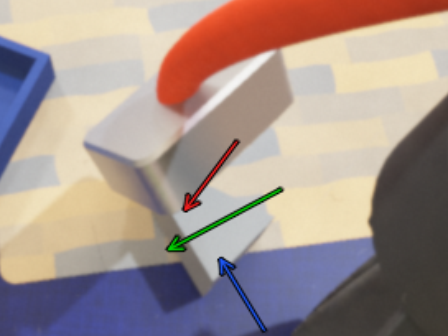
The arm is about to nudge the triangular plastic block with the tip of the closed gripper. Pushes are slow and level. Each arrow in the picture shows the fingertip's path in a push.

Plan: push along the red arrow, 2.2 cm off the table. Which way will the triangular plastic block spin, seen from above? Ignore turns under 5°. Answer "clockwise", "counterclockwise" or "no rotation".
counterclockwise
